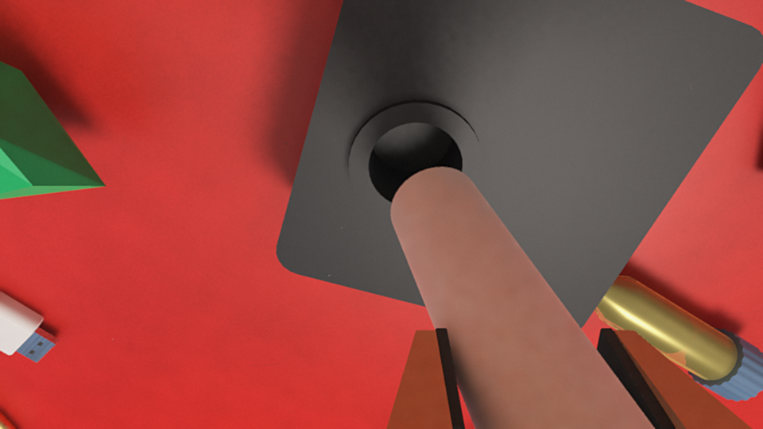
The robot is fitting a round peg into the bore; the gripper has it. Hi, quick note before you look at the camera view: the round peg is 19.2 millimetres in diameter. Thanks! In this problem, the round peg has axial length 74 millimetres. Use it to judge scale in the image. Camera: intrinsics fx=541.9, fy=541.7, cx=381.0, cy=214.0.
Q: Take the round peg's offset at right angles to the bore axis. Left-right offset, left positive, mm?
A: -3.0 mm
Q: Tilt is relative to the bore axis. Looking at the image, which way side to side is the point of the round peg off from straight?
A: Left
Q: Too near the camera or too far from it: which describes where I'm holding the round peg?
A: Too far from it.
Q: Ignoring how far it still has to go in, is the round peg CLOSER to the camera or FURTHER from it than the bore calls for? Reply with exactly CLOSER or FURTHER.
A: FURTHER
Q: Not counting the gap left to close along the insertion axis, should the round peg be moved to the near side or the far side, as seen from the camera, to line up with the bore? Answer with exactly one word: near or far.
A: near
